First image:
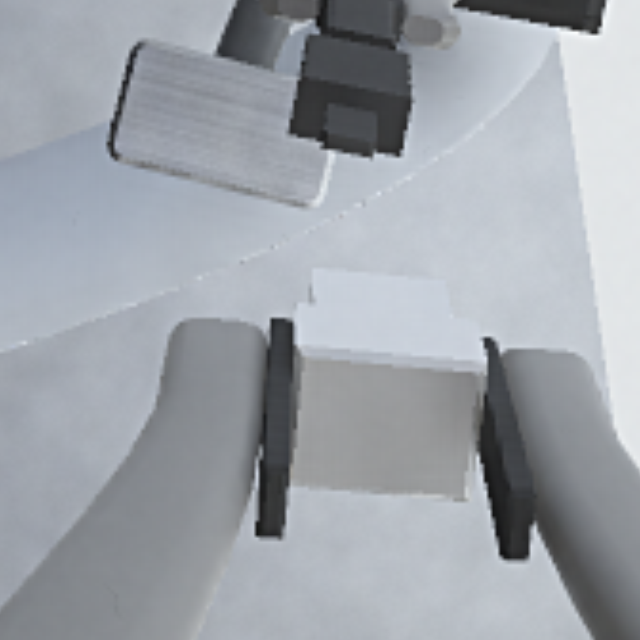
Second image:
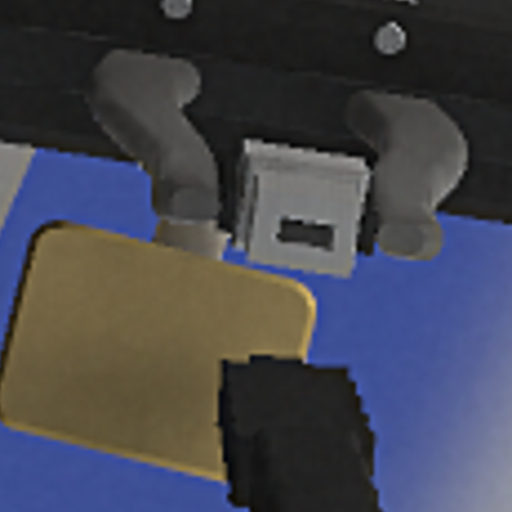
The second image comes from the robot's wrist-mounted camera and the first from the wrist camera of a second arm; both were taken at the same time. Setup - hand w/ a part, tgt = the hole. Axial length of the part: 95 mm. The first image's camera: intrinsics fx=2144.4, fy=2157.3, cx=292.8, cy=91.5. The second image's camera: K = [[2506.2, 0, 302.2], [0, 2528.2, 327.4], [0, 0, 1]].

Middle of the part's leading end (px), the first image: (348, 145)
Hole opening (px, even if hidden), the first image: (374, 319)
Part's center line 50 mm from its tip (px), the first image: (354, 51)
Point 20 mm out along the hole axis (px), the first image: (368, 253)
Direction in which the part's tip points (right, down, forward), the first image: [-0.04, 0.20, -0.98]
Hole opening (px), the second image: (304, 233)
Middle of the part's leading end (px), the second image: (274, 364)
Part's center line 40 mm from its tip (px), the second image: (304, 475)
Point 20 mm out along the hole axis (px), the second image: (312, 269)
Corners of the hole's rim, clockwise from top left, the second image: (279, 217), (332, 226), (328, 249), (275, 240)
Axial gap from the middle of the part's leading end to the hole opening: 27.4 mm
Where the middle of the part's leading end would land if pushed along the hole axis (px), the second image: (267, 306)
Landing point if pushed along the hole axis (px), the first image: (353, 220)

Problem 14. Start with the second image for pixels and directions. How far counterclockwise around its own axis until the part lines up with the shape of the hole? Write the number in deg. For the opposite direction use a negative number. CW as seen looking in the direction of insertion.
-6

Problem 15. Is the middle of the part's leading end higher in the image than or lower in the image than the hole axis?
Lower

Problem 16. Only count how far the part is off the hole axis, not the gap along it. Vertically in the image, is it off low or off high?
Low

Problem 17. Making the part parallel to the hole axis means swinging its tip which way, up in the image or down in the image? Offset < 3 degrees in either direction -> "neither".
neither

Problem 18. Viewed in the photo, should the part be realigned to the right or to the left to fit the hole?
Right

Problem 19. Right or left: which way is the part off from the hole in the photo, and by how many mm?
Left, 4.0 mm

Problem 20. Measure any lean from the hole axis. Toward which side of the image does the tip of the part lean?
Left

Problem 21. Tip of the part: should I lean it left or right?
Right.

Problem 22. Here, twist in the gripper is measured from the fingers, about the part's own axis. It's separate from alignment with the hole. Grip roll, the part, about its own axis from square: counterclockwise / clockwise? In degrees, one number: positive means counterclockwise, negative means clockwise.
0

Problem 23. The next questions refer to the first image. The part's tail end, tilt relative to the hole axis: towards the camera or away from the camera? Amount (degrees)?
Away, 1 degree
